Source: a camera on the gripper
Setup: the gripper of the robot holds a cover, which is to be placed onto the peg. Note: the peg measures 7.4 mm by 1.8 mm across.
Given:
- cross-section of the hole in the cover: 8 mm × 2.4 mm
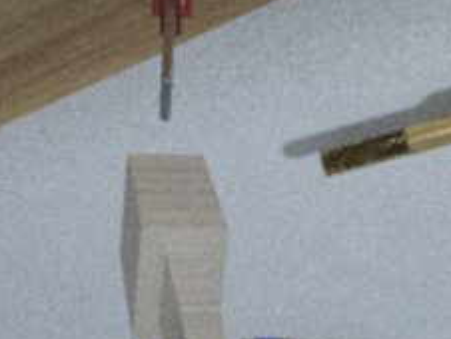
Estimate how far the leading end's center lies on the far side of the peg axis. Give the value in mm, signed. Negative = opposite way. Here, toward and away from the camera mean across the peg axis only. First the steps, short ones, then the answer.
Leading end at (161, 206), peg at (165, 101)
Gap along the axis ≈ 30.2 mm
Pushed straight on, it lands at (165, 125)
Its miss has a component of 23.9 px further from the camera
Scale that way ≈ 5.77 px/mm
Offset = 23.9 / 5.77 = 4.1 mm
Answer: +4.1
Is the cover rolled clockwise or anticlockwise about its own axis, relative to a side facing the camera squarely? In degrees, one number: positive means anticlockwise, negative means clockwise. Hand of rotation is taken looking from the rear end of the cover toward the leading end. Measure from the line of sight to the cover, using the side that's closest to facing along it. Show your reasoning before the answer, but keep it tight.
Across its leading end, its midline runs from (122, 205) to (199, 206)
Square to the camera, that would run from (123, 215) to (198, 196)
So it's rolled about 16° clockwise
Answer: -16
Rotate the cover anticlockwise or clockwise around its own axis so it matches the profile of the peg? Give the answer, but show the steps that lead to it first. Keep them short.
Across its leading end, its midline runs from (122, 205) to (199, 206)
Matched to the peg, that would run from (122, 207) to (199, 204)
So it's rolled about 4° clockwise
Answer: Anticlockwise
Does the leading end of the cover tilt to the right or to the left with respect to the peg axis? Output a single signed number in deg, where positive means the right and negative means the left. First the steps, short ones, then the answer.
Leading end at (161, 206)
30 mm back along its center line: (191, 335)
If it were straight, that would be at (154, 323)
The difference has a component of 37.5 px to the right
At about 8.97 px/mm, that's 37.5 / 8.97 = 4.2 mm
Its rear end leans asin(4.2 / 30) = 8° that way, so its leading end points to the left
Answer: -8
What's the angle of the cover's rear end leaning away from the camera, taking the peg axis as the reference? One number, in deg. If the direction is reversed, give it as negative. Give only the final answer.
+3
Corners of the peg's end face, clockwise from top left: (163, 82), (168, 82), (168, 119), (162, 119)
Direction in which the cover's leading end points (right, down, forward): [-0.17, -0.39, 0.90]
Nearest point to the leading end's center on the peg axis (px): (160, 178)
